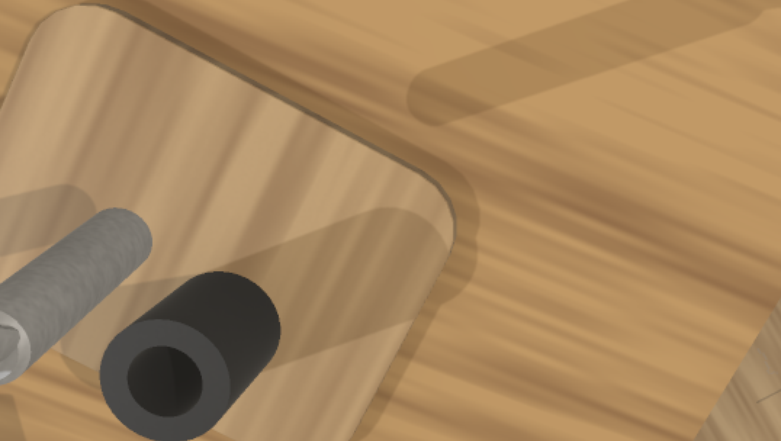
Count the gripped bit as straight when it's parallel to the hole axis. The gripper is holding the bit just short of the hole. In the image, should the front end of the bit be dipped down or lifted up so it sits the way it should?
down

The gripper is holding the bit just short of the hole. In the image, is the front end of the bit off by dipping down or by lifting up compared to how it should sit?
up

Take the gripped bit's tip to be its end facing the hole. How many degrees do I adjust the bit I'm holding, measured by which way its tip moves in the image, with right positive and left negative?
3°

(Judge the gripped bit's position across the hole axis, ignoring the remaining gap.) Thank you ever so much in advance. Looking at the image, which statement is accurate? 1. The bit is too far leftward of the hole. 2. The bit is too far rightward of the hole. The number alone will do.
1

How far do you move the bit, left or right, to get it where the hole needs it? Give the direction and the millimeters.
2.5 mm right

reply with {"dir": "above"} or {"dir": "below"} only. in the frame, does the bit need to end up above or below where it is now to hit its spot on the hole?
{"dir": "below"}

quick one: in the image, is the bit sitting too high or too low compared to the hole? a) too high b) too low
a

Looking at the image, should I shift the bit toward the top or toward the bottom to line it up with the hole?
Shift it toward the bottom of the image.
